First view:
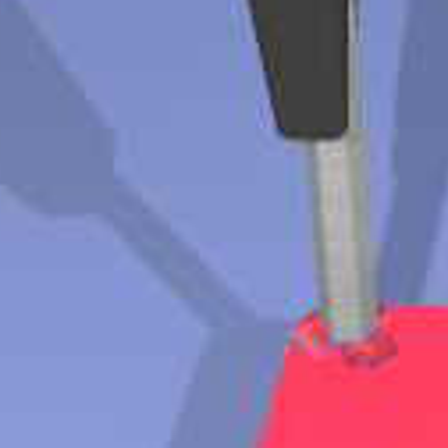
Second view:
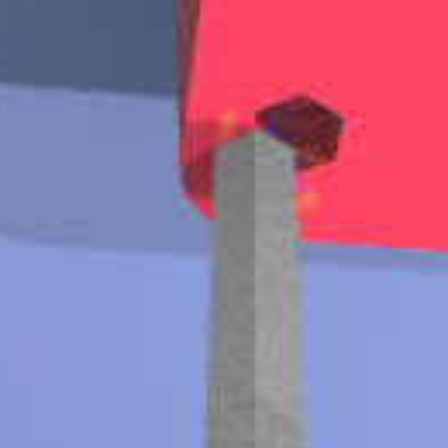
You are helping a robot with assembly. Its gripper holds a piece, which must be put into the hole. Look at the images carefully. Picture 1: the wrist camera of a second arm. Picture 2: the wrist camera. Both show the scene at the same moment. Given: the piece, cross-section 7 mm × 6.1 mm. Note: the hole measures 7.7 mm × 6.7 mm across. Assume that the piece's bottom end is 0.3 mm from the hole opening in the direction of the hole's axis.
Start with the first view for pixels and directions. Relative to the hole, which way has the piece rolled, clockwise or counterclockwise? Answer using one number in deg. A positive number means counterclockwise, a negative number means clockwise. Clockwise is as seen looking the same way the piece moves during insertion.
7.6
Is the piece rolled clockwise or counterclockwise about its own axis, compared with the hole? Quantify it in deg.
7.6° counterclockwise
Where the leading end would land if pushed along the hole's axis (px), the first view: (349, 331)
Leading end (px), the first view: (349, 329)
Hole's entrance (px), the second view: (296, 135)
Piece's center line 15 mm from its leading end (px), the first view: (341, 230)
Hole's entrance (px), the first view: (367, 348)
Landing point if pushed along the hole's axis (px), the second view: (254, 162)
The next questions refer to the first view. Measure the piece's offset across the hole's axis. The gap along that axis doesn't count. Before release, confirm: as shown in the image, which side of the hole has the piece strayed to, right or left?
Left
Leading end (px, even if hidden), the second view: (255, 164)
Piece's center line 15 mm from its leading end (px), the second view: (255, 296)
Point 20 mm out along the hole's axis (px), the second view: (322, 314)
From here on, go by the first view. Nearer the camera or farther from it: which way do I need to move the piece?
Nearer the camera.
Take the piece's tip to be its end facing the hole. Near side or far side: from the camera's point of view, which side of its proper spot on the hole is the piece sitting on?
Far side
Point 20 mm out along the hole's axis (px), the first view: (355, 221)
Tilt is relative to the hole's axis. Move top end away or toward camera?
toward
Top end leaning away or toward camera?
away
